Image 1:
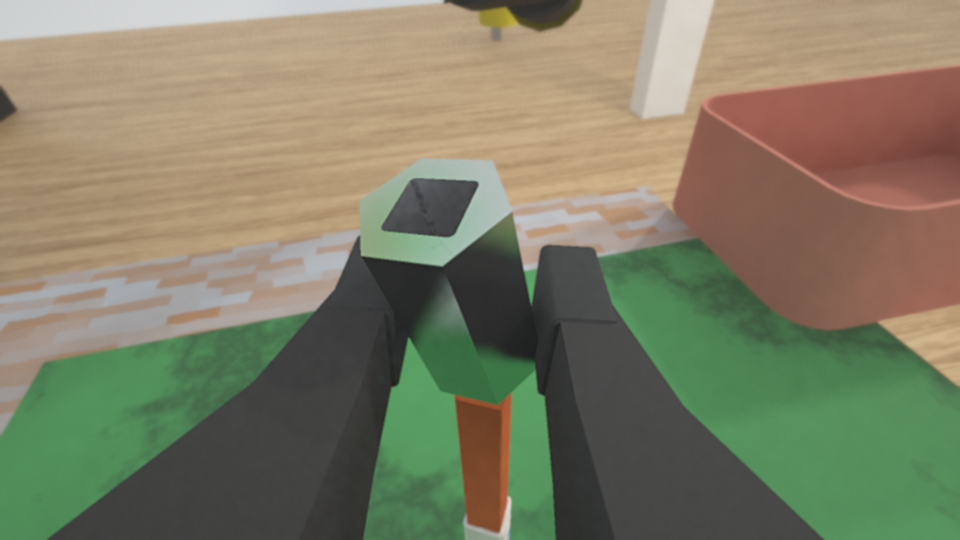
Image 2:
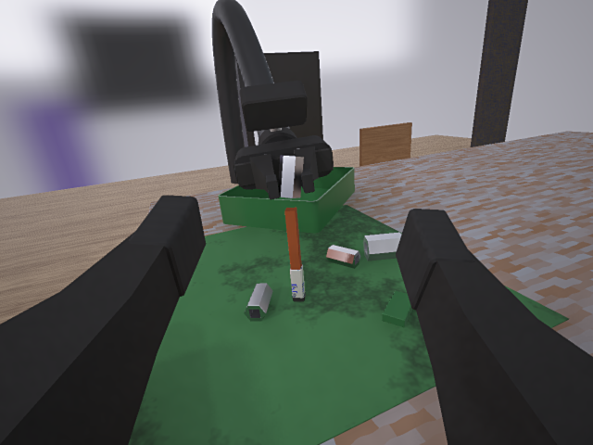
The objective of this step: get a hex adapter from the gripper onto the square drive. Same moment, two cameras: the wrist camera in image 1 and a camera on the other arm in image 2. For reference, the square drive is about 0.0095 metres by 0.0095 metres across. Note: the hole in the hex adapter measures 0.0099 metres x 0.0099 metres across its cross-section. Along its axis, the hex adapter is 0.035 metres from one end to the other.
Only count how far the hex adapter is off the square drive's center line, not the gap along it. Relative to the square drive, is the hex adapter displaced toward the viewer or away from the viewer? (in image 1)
Toward the viewer
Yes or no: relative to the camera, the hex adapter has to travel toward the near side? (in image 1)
No
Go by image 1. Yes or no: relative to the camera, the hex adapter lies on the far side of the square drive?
No
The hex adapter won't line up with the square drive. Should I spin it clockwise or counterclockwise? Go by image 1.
Spin it 4° counterclockwise.
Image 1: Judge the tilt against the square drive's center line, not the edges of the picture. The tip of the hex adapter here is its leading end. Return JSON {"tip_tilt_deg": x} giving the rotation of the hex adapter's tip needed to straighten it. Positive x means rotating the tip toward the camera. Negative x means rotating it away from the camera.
{"tip_tilt_deg": 8}
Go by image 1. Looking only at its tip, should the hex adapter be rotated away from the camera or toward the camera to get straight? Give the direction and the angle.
Toward the camera, 8°
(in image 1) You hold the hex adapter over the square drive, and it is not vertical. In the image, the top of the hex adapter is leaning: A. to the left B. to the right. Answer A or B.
A
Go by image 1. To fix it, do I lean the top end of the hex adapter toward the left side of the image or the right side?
Right side
